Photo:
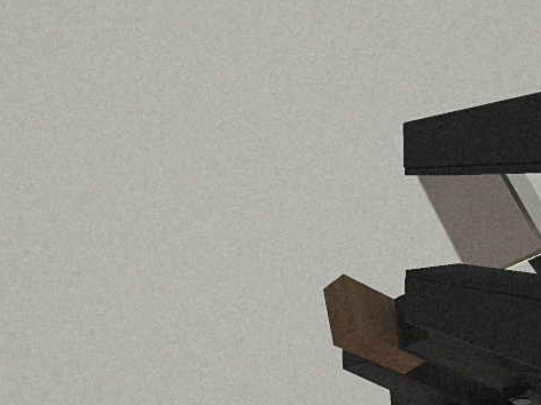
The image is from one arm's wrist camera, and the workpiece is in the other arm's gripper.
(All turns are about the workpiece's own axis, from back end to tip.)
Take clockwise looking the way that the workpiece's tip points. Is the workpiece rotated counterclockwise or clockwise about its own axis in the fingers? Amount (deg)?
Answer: 11 deg clockwise
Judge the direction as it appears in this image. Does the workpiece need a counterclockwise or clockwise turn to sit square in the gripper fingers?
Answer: Clockwise
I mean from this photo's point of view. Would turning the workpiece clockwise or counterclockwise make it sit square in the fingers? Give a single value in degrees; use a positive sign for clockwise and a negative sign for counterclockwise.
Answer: 11
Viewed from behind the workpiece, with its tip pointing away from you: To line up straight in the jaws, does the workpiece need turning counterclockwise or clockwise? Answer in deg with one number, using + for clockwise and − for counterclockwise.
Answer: -11
